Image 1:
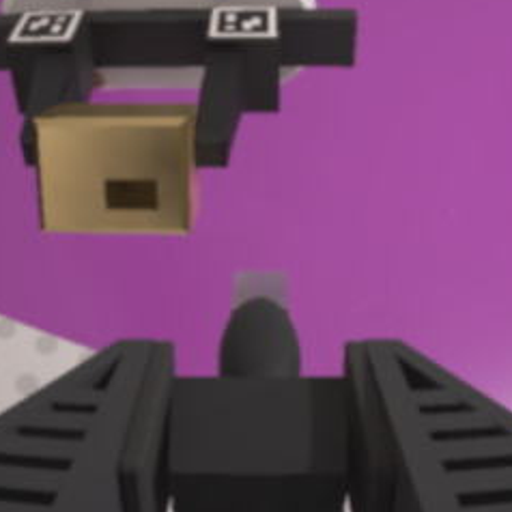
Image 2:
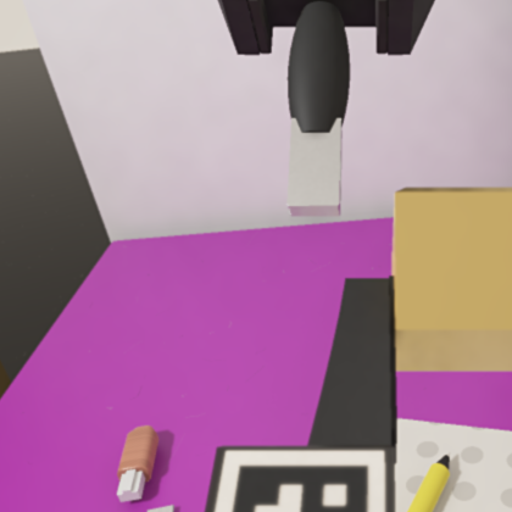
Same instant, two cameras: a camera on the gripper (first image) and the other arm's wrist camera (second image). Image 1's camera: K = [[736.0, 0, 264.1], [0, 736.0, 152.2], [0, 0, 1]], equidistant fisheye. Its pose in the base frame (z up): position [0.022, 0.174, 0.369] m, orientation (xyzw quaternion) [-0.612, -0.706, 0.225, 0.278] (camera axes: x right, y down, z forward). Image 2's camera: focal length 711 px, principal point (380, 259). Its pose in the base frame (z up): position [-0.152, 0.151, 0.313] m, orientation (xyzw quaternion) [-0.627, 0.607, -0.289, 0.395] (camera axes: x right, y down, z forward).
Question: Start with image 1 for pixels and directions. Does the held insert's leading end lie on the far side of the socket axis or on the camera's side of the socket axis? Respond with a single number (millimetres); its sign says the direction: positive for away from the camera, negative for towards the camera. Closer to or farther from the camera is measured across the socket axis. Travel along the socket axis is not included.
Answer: +6

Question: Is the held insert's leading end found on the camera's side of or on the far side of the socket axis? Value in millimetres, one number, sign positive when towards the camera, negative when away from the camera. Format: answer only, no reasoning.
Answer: -6

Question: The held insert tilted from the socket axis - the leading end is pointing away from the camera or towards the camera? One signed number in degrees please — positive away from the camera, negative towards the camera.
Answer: 0

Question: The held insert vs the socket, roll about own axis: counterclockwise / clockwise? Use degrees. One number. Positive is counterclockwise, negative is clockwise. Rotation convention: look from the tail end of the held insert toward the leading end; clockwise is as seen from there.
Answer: 0
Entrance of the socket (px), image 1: (130, 194)
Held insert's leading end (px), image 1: (260, 282)
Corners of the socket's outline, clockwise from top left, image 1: (103, 179), (156, 179), (158, 210), (105, 209)
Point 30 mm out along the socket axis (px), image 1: (95, 248)
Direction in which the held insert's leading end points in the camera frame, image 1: [0.00, -0.20, 0.98]
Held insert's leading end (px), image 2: (314, 211)
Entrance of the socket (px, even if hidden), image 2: (465, 227)
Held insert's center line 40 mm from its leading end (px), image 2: (320, 22)
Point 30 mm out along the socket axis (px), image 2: (457, 61)
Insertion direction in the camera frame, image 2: [0.00, 0.93, -0.37]
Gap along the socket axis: 9 mm
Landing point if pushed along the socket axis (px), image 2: (312, 261)
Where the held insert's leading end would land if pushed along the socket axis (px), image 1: (260, 264)

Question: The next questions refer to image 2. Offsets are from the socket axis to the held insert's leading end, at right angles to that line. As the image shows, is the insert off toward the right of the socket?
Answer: No

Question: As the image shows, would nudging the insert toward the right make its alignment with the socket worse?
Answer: No
